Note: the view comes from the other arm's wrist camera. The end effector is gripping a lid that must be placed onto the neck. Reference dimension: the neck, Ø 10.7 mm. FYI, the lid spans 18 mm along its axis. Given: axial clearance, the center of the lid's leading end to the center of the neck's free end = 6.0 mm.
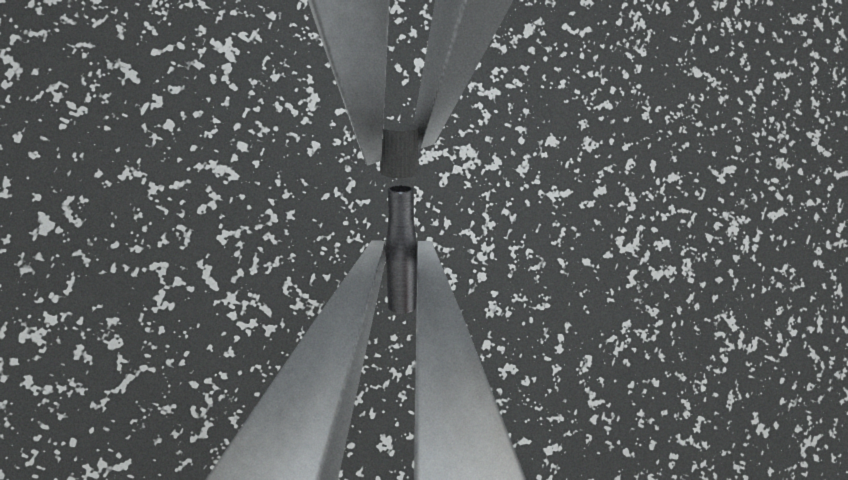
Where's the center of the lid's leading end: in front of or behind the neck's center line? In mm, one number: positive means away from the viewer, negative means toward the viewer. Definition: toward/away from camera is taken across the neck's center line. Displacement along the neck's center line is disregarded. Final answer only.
2.8
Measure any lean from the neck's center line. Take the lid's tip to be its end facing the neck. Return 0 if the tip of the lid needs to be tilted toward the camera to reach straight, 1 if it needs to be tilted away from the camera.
0
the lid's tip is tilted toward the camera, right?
no
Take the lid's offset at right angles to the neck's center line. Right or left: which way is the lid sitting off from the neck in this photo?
left
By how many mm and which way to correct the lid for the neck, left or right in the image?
0.7 mm right
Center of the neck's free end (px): (400,188)
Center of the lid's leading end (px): (398,172)
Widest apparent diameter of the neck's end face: 26 px
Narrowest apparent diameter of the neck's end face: 8 px
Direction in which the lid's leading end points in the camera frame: [-0.03, 0.86, 0.51]
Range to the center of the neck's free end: 14.3 cm
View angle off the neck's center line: 73°
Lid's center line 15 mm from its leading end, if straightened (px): (398,133)
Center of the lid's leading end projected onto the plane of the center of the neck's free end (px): (399,186)
